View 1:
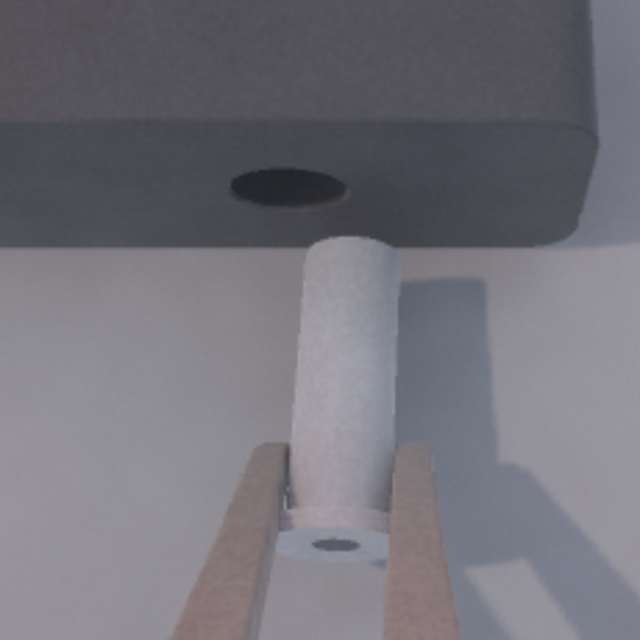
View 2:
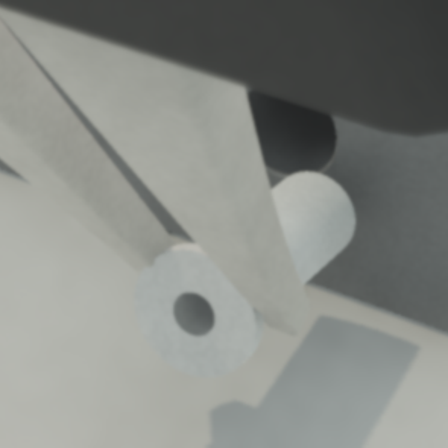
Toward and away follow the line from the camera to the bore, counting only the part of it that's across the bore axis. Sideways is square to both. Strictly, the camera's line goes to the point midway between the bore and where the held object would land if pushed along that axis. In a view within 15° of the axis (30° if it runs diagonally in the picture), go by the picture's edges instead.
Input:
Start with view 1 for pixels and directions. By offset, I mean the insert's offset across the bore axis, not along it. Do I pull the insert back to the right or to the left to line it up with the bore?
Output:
left
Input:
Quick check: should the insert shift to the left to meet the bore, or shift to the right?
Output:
It should shift to the left.
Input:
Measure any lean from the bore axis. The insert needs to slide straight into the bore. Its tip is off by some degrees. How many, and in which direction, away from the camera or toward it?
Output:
6.7 degrees, away from the camera.
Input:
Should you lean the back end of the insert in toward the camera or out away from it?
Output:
away
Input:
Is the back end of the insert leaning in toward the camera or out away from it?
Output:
toward
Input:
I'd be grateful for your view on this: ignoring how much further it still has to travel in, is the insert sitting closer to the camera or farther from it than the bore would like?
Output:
farther
